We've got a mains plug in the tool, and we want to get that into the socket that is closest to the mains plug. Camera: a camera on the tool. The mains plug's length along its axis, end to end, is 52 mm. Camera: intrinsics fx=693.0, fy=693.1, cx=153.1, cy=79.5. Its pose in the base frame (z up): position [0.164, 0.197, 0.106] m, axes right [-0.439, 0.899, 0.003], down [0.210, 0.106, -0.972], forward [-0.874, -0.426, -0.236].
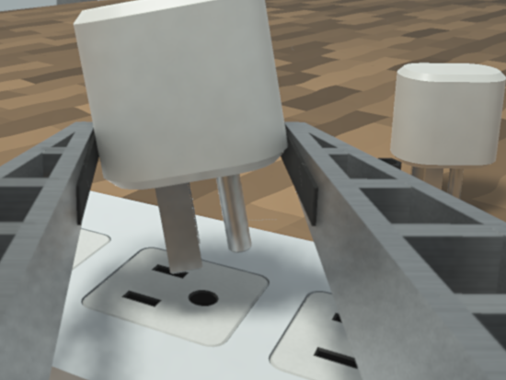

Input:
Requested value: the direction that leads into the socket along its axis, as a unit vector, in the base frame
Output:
[0.00, 0.00, -1.00]

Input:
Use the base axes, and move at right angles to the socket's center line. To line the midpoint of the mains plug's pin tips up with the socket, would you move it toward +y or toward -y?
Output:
-y

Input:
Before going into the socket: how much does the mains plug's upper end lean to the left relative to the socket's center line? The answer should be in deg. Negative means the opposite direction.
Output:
11

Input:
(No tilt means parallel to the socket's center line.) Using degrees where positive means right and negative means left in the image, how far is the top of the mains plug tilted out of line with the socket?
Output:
-11°

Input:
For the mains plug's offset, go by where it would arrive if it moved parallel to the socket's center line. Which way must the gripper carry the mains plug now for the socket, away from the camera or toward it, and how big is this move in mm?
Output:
Away from the camera, 3.0 mm.

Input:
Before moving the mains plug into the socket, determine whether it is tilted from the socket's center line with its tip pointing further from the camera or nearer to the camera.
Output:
Nearer

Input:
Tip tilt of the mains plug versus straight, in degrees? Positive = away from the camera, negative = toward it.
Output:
-6°

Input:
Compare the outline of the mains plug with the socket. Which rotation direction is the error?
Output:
Counterclockwise

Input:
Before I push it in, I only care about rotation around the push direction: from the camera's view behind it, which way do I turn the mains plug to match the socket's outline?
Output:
Clockwise

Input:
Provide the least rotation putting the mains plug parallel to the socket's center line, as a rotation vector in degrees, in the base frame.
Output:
[-12, 1, 0]

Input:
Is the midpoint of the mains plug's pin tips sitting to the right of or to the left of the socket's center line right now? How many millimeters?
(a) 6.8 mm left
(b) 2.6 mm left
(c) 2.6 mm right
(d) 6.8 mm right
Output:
d
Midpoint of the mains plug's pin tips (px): [211, 253]
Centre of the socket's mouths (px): [177, 290]
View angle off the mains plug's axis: 68°
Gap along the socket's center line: 10.3 mm
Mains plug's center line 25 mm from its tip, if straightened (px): [214, 135]
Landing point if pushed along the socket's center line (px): [210, 299]
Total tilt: 12°
